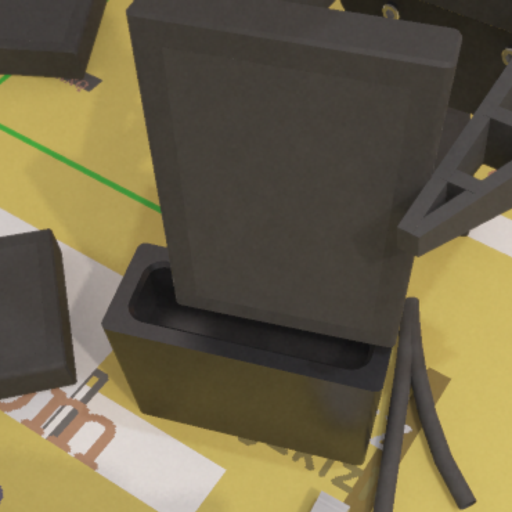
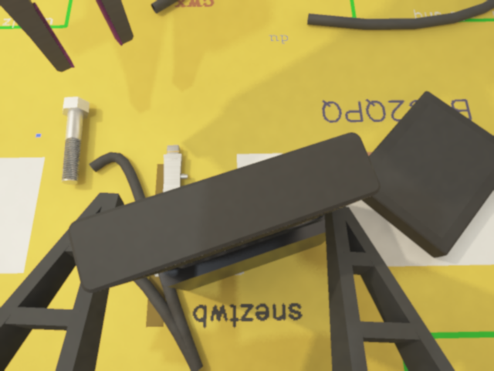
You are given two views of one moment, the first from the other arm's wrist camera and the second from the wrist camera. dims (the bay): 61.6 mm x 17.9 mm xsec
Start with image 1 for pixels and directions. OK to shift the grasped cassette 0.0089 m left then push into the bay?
No. Tilt the grasped cassette's upper end 8° toward the camera, pivoting on its leading end. Then make that move, and slide it straight in.

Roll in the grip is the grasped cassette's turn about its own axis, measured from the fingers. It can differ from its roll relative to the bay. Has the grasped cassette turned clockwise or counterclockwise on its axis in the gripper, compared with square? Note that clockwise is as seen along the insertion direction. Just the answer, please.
Counterclockwise
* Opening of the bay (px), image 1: (254, 313)
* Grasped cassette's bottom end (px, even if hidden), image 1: (289, 309)
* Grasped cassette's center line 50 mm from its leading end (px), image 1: (292, 127)
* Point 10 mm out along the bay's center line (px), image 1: (252, 289)
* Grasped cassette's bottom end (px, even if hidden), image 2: (226, 231)
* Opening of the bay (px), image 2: (246, 218)
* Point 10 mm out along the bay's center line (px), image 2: (246, 212)
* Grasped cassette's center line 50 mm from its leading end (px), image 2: (228, 217)
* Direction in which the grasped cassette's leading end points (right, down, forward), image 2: [-0.06, 0.21, 0.98]
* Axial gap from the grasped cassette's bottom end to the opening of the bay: 0.0014 m
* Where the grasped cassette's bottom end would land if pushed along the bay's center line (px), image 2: (227, 232)
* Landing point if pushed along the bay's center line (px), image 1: (289, 312)
